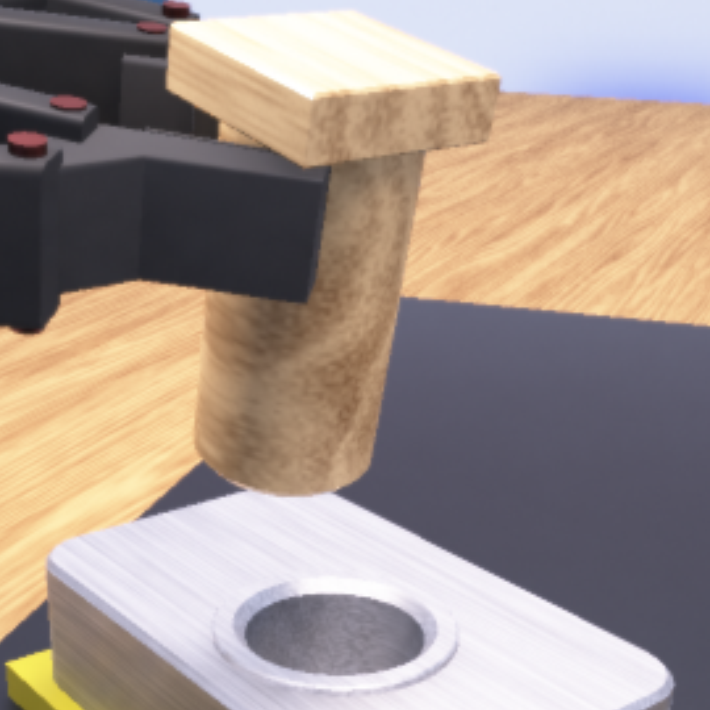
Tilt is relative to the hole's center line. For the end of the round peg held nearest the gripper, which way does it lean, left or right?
right
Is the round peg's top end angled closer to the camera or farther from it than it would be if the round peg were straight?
It's angled closer to the camera.
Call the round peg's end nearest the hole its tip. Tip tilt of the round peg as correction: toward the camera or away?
As correction, the tip should be tilted 10° toward the camera.
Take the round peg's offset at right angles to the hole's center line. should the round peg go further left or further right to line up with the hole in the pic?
further right
